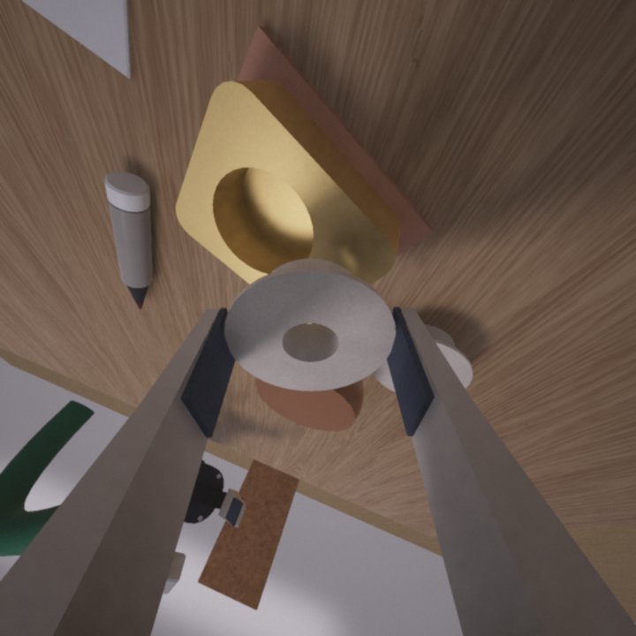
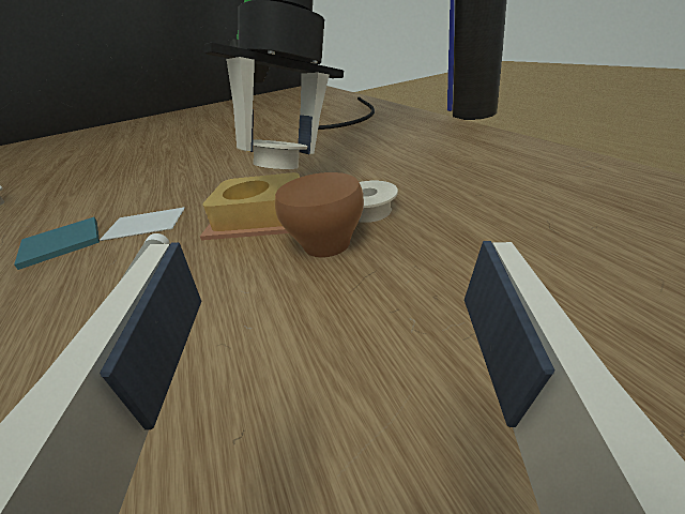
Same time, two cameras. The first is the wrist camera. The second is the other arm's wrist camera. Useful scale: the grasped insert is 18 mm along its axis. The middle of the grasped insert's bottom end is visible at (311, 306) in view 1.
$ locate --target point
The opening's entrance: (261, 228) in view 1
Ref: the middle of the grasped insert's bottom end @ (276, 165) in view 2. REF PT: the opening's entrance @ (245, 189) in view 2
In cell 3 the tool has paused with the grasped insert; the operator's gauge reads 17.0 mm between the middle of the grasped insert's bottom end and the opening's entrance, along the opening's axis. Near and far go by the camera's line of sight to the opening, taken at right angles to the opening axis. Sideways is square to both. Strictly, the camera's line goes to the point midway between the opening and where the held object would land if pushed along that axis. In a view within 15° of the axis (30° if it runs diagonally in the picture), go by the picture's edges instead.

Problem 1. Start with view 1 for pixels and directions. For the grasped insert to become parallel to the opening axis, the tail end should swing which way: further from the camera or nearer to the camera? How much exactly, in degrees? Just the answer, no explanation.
further, 13°
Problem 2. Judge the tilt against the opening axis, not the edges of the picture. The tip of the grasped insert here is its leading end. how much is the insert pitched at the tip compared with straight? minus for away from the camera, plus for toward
-13°
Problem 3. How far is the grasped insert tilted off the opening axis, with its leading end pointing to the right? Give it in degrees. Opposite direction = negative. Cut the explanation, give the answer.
-13
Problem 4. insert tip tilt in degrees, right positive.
-13
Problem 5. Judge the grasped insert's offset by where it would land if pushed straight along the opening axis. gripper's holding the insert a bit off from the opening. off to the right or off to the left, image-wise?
to the right
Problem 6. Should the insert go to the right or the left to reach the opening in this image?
The left
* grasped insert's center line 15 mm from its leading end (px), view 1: (310, 337)
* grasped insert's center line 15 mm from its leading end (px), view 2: (276, 146)
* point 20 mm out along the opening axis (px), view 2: (239, 166)
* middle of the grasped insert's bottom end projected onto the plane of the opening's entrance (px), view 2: (280, 185)
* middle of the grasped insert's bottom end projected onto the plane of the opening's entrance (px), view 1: (325, 278)
